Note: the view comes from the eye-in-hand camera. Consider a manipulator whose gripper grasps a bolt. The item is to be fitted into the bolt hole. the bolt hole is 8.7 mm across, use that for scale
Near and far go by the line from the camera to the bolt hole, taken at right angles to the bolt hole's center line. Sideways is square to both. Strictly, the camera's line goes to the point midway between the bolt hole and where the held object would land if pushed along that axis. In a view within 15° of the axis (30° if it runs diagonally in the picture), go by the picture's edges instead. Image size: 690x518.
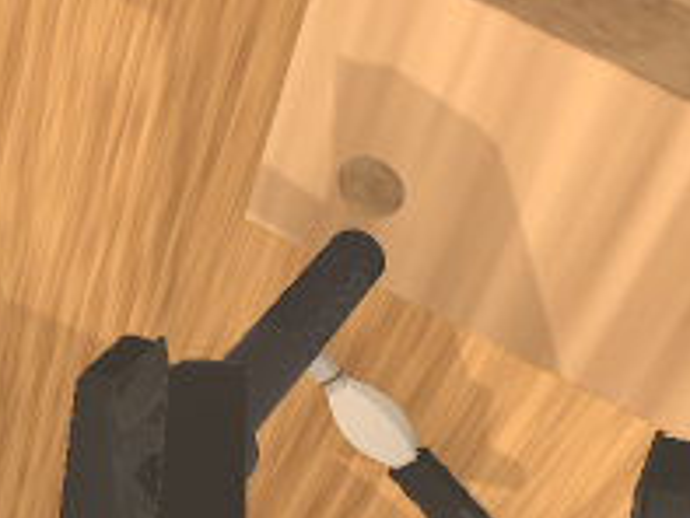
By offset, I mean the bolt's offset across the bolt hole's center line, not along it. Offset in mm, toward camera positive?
-9.5 mm
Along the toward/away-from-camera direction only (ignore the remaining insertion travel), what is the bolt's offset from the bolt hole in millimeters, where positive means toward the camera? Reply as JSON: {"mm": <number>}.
{"mm": -9.5}
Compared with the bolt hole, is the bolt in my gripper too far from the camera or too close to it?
It's too far from the camera.
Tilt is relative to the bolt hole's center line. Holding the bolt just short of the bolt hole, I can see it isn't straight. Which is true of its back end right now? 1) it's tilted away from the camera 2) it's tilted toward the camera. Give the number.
2
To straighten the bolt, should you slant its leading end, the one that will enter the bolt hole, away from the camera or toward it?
toward
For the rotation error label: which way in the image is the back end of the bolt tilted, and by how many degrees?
Left, 3°
